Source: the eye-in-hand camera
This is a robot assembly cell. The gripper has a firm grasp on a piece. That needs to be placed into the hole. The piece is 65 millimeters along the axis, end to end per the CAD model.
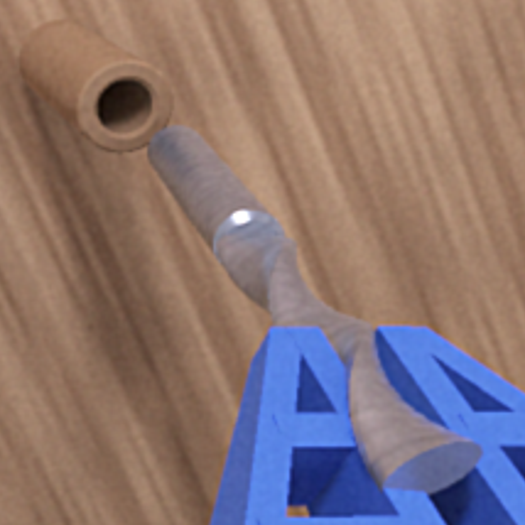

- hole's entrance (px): [126, 107]
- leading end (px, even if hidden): [174, 149]
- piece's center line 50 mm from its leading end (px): [338, 354]
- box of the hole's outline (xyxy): [98, 80, 154, 134]
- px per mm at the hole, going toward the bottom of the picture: 8.1
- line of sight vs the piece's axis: 22 deg
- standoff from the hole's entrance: 2 mm
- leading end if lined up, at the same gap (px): [131, 111]
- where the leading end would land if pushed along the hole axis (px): [168, 145]

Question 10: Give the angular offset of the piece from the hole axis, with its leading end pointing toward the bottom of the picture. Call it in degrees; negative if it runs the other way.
-1

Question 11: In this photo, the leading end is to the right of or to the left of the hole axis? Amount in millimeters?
right, 6 mm

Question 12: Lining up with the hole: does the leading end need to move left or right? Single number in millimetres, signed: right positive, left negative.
-6

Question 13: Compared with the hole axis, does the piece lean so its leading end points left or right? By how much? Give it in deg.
right, 8 deg

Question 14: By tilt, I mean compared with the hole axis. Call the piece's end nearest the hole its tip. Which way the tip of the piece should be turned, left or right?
It should be turned to the left.

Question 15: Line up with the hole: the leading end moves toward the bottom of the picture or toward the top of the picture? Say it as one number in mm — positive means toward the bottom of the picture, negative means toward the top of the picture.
-5

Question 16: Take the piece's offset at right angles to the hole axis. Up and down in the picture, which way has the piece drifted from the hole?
Down
